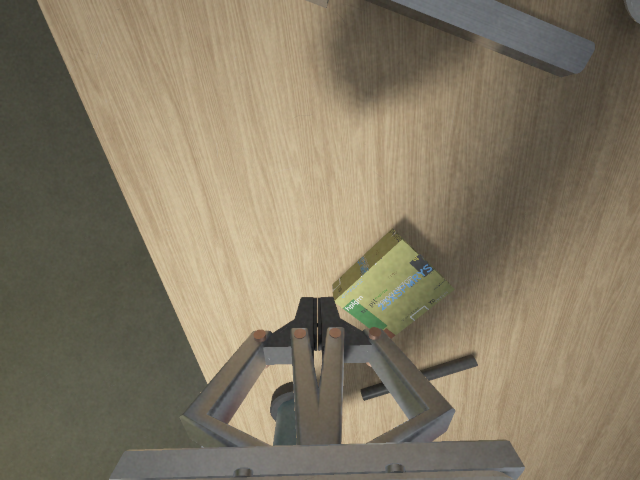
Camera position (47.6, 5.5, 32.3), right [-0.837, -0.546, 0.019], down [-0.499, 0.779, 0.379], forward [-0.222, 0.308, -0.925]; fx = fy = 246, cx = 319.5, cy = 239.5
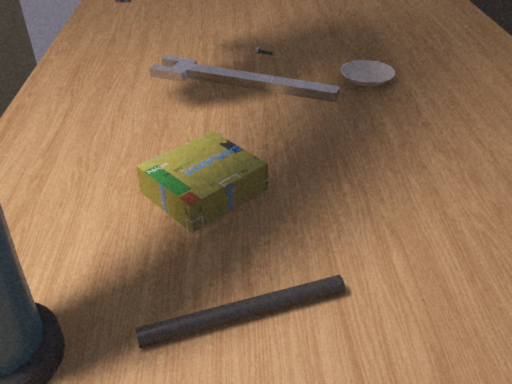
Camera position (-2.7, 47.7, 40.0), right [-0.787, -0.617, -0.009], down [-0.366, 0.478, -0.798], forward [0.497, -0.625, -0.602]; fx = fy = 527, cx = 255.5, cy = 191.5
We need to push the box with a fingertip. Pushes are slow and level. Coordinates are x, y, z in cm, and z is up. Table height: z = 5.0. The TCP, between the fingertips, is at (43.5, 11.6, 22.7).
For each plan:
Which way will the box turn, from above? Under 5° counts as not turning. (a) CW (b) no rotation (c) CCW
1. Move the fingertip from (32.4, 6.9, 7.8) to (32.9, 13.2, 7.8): c
